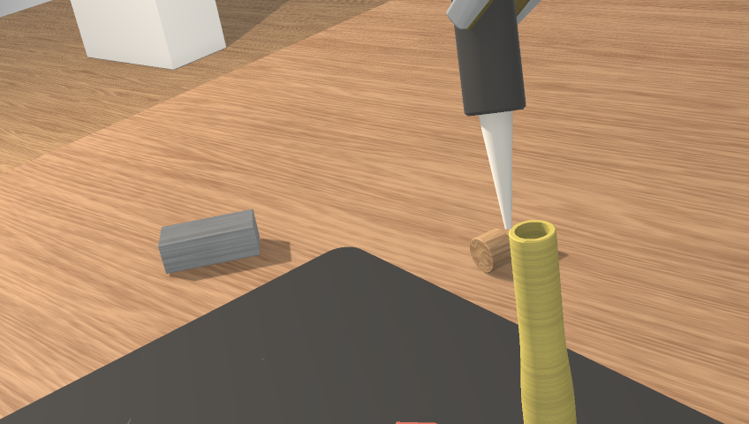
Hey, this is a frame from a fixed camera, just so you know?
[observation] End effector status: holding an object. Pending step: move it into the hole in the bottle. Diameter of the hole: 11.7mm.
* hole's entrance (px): (532, 230)
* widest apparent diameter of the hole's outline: 36 px
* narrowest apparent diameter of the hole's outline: 17 px
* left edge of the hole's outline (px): (514, 232)
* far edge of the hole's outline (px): (531, 222)
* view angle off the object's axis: 82°
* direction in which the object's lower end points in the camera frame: [0.13, 0.99, 0.10]
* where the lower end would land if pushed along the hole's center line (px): (509, 240)
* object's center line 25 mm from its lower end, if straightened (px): (501, 158)
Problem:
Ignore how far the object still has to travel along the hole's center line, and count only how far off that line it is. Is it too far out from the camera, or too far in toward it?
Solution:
Too far in toward the camera, 5.1 mm.
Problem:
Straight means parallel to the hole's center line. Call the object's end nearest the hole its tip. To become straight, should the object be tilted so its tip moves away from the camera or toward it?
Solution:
It should be tilted so its tip moves away from the camera.
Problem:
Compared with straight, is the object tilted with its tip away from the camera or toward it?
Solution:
It's tilted with its tip toward the camera.
